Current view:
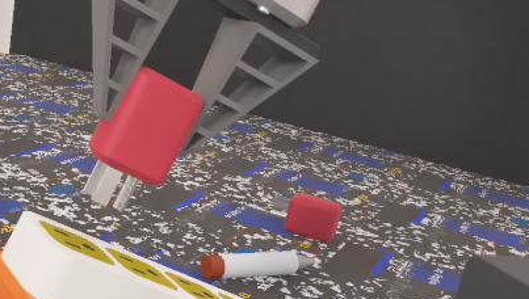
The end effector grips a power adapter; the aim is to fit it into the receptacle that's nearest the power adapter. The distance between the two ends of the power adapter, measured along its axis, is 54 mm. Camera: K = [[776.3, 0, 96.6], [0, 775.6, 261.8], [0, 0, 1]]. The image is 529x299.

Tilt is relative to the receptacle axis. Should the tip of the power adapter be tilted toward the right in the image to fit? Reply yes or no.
no
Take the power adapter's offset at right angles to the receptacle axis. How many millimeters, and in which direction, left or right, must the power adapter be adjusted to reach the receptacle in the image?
2.3 mm, left
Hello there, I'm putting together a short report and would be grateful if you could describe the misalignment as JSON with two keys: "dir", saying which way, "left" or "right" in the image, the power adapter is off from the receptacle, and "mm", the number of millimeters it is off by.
{"dir": "right", "mm": 2.3}
